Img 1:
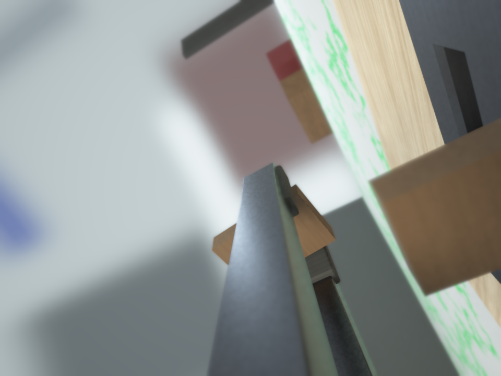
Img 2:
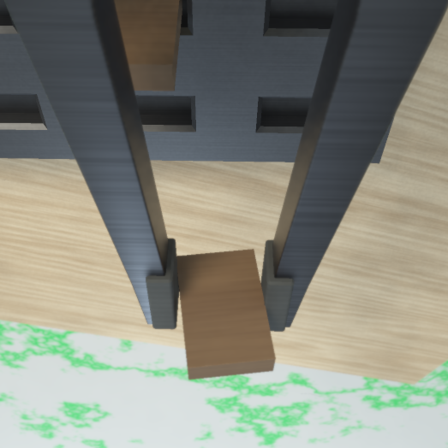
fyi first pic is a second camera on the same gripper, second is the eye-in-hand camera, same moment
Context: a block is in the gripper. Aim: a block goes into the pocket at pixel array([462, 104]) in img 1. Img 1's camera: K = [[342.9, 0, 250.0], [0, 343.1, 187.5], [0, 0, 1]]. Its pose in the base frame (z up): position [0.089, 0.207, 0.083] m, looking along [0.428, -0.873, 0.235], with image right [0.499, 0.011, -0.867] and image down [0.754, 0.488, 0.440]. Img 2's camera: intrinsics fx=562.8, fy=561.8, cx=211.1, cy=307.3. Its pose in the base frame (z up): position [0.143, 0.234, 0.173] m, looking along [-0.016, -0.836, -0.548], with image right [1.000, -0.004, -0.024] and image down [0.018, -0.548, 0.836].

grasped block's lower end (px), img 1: (316, 211)
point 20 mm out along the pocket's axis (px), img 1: (361, 154)
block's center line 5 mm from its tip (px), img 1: (300, 221)
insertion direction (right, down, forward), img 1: [0.87, -0.44, -0.24]
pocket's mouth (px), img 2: (149, 113)
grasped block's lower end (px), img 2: (214, 259)
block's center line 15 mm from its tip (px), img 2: (223, 313)
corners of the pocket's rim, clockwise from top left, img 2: (104, 98), (190, 99), (191, 128), (110, 127)
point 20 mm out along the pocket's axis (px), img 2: (141, 170)
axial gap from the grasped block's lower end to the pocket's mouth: 35.2 mm
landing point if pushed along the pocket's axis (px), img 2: (217, 155)
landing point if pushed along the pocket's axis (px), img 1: (449, 150)

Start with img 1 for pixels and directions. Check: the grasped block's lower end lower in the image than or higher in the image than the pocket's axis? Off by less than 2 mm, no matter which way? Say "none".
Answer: lower

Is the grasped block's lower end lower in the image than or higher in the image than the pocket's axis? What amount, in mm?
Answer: 7.4 mm lower

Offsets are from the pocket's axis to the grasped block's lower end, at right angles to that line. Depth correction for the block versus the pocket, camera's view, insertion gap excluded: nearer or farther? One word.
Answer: nearer

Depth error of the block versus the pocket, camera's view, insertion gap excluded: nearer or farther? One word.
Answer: farther

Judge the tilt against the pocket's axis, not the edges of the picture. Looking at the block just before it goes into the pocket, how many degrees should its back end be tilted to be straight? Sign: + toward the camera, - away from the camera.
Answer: +5°

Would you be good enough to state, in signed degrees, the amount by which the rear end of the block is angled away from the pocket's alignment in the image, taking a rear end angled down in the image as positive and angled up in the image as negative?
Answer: +7°
